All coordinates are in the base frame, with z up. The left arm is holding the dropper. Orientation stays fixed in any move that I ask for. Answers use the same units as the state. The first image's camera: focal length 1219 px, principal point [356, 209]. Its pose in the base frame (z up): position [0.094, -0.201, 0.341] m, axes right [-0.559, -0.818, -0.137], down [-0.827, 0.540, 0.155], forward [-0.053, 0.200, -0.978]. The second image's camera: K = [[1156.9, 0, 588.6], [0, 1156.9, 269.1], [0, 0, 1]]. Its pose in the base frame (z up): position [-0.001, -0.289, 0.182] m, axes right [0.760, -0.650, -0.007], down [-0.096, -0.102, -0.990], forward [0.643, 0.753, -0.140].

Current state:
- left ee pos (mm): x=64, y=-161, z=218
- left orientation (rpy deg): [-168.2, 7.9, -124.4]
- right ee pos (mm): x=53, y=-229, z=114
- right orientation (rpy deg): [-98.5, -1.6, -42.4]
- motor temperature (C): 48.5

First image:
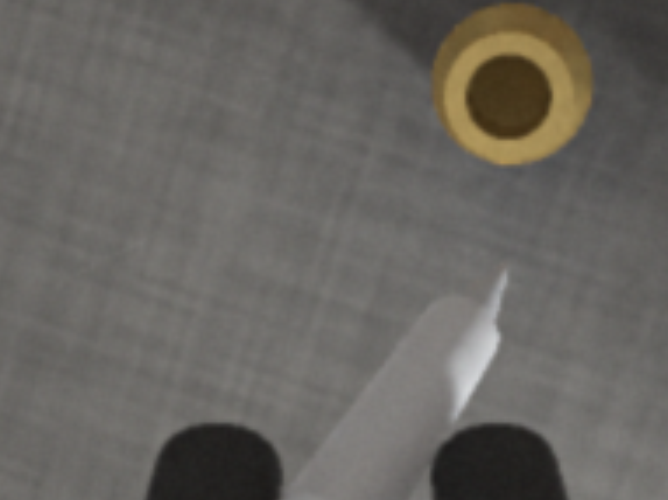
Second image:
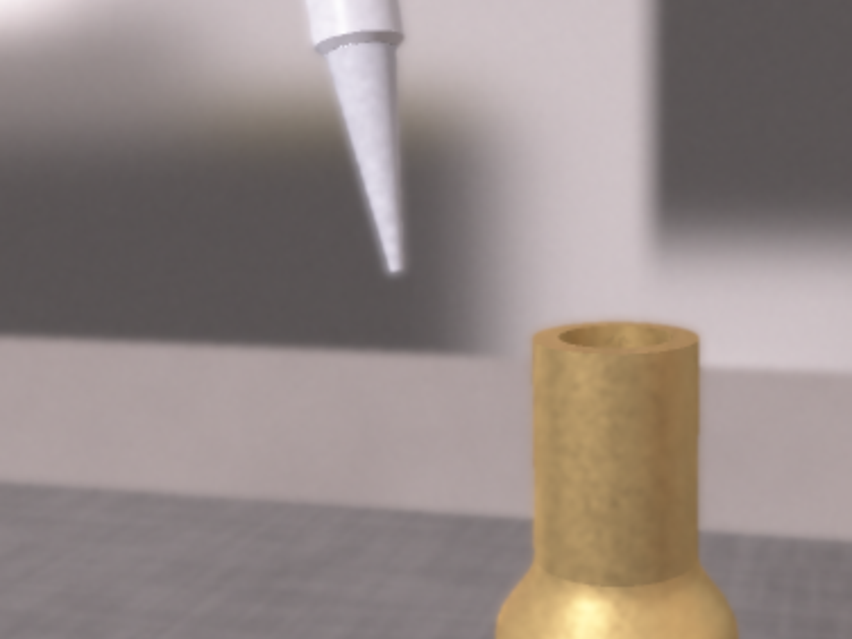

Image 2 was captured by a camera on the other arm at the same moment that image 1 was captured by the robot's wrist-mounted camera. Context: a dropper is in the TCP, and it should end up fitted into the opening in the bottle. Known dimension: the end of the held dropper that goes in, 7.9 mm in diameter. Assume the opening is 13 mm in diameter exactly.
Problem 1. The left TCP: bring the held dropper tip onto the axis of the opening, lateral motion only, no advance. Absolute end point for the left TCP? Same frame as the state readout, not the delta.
x=84, y=-175, z=218
